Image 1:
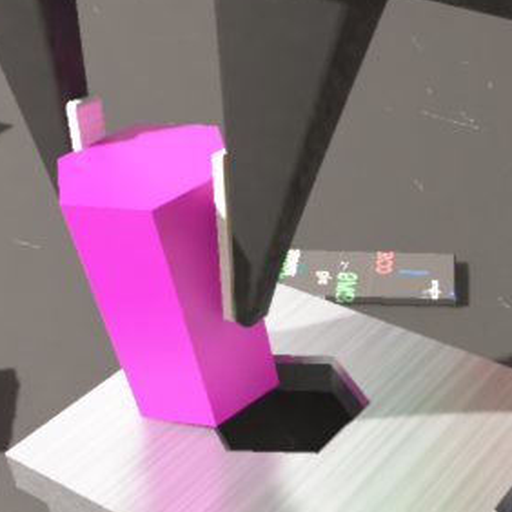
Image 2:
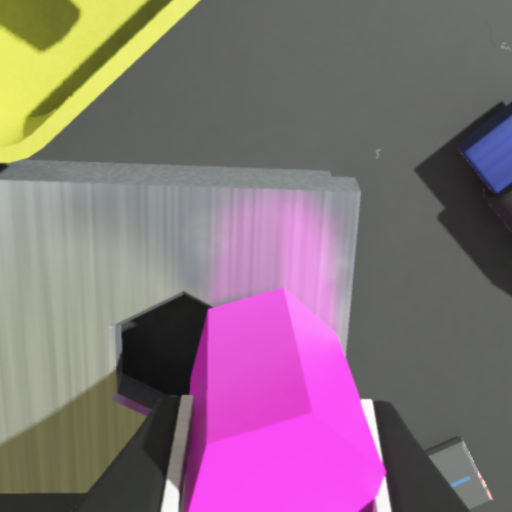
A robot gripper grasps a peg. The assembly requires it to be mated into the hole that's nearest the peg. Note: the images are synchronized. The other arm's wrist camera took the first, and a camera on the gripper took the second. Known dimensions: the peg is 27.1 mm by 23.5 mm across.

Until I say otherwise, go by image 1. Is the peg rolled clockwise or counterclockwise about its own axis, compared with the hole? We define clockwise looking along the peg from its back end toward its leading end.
clockwise

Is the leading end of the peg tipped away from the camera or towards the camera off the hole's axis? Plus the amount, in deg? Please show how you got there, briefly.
Leading end at (205, 375)
30 mm back along its center line: (160, 224)
If it were straight, that would be at (178, 218)
The difference has a component of 2.9 px towards the camera
At about 3.23 px/mm, that's 2.9 / 3.23 = 0.9 mm
Its back end leans asin(0.9 / 30) = 2° that way, so its leading end points away from the camera
Final answer: 2° away

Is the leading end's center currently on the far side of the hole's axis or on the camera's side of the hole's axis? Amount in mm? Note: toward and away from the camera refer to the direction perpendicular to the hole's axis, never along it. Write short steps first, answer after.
Image 1: leading end at (205, 375), hole at (283, 400)
Image 2: leading end at (264, 355), hole at (182, 364)
Let g be the gap along the axis, d the offset away from image 1's camera, and s the offset to the right in image 1
s ≈ -12.5 mm
In image 1 it looks 5.7 mm out along the axis: 0.77 g + 0.63 d + 0.03 s = 5.7
In image 2 it looks 14.0 mm across the axis (right is positive): 0.77 d - 0.63 s = 14.0
Solving: g = 1.4 mm, d = 8.0 mm
Final answer: 8.0 mm to the far side

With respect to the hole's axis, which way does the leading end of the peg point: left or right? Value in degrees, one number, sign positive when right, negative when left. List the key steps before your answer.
Leading end at (205, 375)
30 mm back along its center line: (160, 224)
If it were straight, that would be at (178, 218)
The difference has a component of 18.8 px left
At about 6.78 px/mm, that's 18.8 / 6.78 = 2.8 mm
Its back end leans asin(2.8 / 30) = 5° that way, so its leading end points right
Final answer: 5
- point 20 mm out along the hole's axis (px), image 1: (273, 301)
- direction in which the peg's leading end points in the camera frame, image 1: [0.08, 0.70, 0.71]
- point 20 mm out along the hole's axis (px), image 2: (172, 437)
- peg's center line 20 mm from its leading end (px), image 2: (272, 417)
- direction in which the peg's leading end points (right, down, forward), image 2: [-0.14, -0.28, 0.95]
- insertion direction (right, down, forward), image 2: [-0.09, -0.36, 0.93]
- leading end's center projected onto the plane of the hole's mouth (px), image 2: (264, 351)
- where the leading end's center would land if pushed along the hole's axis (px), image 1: (206, 381)
